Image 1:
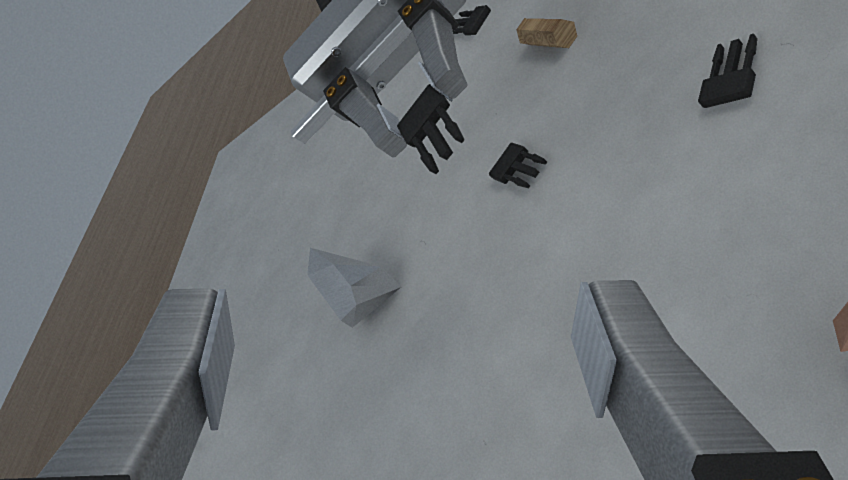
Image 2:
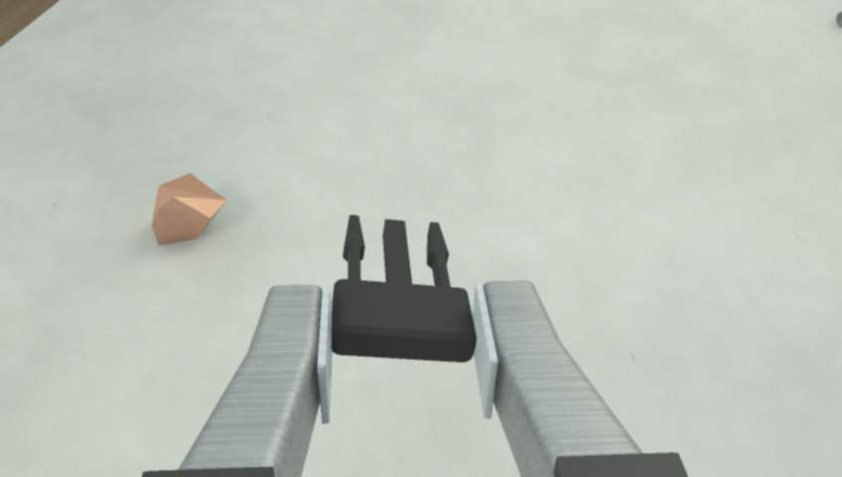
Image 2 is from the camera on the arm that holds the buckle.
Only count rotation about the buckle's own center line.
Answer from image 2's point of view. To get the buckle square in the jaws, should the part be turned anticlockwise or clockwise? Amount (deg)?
Anticlockwise, 8 degrees
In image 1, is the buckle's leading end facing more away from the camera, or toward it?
Toward
